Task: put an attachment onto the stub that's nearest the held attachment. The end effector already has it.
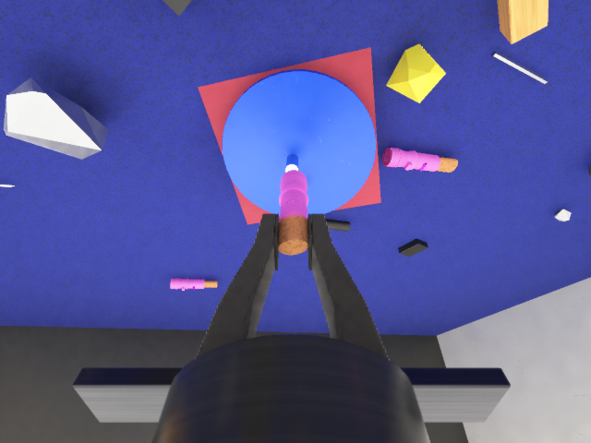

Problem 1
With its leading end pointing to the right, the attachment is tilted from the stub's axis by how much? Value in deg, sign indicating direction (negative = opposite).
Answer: -1.1
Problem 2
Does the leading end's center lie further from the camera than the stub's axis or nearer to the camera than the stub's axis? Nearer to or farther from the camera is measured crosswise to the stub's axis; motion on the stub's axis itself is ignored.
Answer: nearer
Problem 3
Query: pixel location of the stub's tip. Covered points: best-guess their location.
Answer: (291, 170)
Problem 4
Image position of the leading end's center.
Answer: (293, 181)
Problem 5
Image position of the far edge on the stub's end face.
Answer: (291, 175)
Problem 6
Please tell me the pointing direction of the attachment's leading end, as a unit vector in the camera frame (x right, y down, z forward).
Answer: [0.00, -0.56, 0.83]
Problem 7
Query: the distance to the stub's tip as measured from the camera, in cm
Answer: 23.9 cm
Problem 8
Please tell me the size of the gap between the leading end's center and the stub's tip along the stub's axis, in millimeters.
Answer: 25.2
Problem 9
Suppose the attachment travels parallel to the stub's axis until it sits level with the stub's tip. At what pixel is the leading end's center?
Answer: (294, 165)
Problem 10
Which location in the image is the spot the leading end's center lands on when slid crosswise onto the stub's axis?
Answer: (290, 186)
